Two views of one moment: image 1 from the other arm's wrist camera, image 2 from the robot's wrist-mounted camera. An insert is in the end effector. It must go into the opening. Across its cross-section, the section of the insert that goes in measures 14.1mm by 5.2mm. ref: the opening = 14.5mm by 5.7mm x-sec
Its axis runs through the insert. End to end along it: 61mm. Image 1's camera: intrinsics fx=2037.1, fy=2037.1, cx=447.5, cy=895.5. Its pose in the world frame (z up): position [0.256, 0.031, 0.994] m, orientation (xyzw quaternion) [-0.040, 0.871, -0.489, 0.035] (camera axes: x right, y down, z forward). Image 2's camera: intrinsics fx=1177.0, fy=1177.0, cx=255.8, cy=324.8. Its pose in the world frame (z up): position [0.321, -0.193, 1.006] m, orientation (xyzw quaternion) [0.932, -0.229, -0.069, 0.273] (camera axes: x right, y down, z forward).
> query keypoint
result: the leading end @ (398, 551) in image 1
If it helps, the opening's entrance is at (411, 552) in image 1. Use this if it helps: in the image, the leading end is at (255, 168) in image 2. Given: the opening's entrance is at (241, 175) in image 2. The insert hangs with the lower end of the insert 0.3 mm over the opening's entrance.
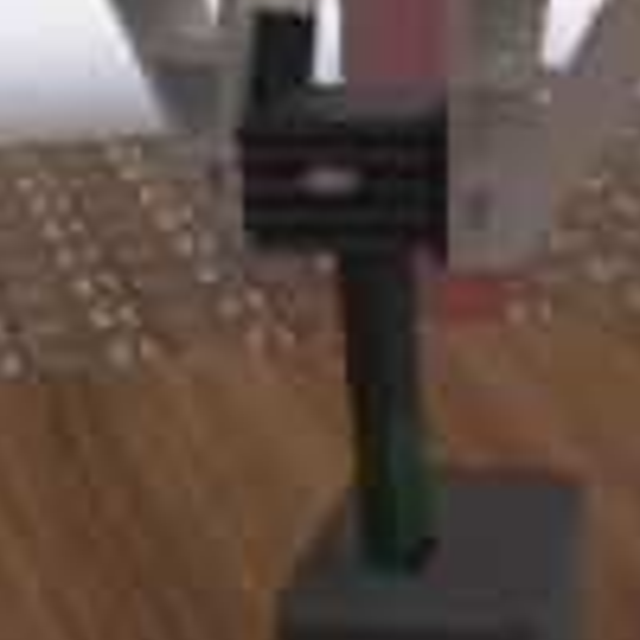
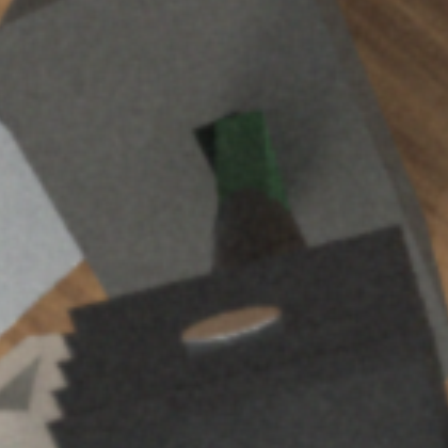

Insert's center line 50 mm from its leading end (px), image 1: (370, 191)
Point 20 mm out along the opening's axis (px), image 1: (406, 417)
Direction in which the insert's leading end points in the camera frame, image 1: [0.06, 0.86, 0.51]
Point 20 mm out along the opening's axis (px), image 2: (238, 262)
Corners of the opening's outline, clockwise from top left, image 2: (191, 130), (237, 111), (288, 218), (244, 235)
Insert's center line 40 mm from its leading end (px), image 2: (272, 366)
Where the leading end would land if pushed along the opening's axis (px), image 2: (255, 167)
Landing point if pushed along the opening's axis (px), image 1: (398, 552)

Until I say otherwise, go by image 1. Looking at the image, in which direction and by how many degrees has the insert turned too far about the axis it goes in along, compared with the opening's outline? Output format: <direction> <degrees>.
clockwise 8

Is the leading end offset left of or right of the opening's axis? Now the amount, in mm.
Left, 1.8 mm

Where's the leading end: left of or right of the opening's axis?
Left

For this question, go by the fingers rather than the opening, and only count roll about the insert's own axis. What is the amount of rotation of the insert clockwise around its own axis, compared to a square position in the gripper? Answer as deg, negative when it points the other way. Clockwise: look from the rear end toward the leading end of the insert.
-13

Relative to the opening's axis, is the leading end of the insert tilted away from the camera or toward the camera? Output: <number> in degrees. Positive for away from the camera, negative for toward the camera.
-1
